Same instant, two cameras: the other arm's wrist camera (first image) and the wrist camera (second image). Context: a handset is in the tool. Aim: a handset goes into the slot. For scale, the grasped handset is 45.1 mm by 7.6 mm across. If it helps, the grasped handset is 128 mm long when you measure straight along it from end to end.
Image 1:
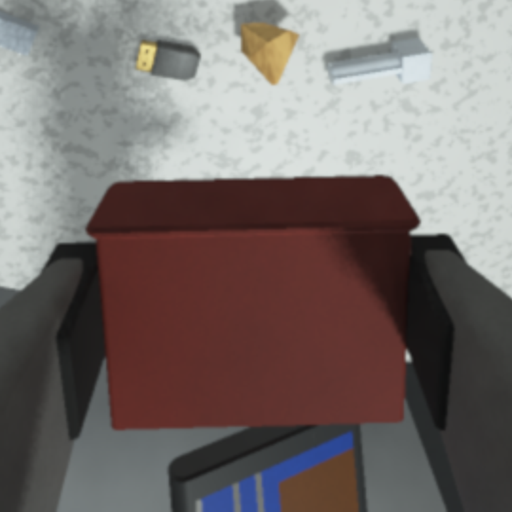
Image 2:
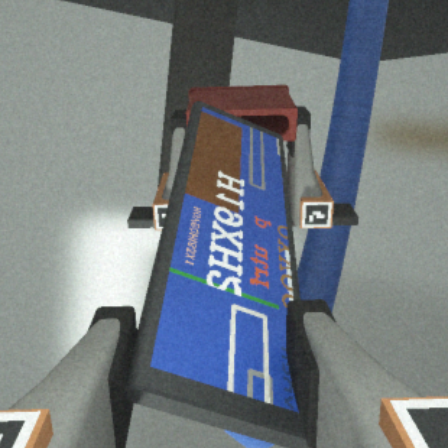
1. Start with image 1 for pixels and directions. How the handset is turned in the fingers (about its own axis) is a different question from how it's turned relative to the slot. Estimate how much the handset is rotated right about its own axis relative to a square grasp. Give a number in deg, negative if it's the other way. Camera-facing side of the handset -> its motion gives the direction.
25
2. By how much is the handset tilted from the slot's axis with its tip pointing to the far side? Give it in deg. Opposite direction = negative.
12
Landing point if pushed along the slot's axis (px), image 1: (267, 367)
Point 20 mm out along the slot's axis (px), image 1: (258, 474)
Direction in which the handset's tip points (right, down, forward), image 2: [0.10, -0.59, 0.80]
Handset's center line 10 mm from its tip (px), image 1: (272, 475)
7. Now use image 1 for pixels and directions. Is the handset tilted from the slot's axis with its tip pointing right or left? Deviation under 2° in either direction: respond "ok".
Left
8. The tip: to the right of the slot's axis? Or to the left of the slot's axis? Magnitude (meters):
Right, 0.0023 m
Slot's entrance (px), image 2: (241, 125)
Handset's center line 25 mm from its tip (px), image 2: (235, 154)
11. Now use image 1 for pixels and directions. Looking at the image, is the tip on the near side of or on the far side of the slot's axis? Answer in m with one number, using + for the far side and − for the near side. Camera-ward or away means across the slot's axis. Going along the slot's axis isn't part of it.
0.0063
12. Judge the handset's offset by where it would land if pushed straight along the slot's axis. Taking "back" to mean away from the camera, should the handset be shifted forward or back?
forward
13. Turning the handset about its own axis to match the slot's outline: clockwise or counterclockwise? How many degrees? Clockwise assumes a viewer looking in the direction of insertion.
Counterclockwise, 26°
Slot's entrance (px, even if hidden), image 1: (257, 391)
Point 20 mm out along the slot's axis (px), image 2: (243, 140)
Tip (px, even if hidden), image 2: (237, 124)
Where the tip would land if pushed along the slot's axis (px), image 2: (236, 113)
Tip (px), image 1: (268, 429)
